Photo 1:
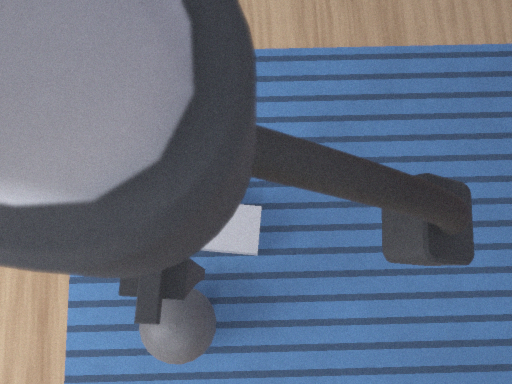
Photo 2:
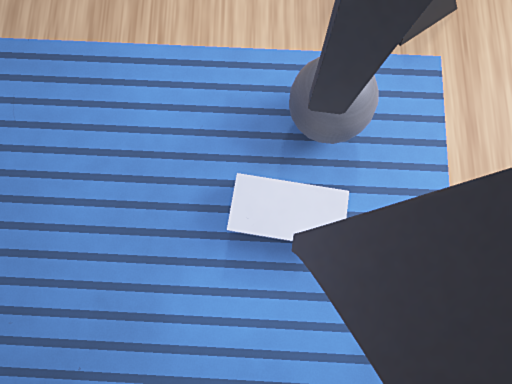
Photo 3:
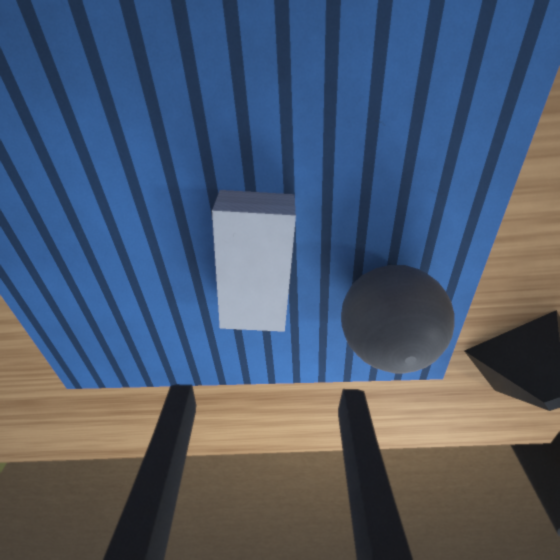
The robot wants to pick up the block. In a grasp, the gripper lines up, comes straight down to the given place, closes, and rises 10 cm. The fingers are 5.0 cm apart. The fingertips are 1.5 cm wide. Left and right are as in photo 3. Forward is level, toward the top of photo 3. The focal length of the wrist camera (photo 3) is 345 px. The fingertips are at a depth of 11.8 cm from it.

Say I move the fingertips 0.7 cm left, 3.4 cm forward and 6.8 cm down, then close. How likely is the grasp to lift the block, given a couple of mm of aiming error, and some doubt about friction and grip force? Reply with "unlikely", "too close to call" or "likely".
likely

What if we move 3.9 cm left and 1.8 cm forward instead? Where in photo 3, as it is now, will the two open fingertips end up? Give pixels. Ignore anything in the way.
(62, 360) and (222, 365)

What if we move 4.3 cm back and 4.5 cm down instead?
(224, 369) and (320, 371)

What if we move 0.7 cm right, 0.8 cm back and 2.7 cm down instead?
(227, 350) and (346, 353)

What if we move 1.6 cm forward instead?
(186, 364) and (345, 368)

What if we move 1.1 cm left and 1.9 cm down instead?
(176, 351) and (305, 355)

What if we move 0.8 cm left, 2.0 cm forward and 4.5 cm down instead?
(190, 271) and (311, 275)

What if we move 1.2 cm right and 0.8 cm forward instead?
(226, 380) and (378, 384)

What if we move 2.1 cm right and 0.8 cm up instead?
(254, 417) and (407, 421)
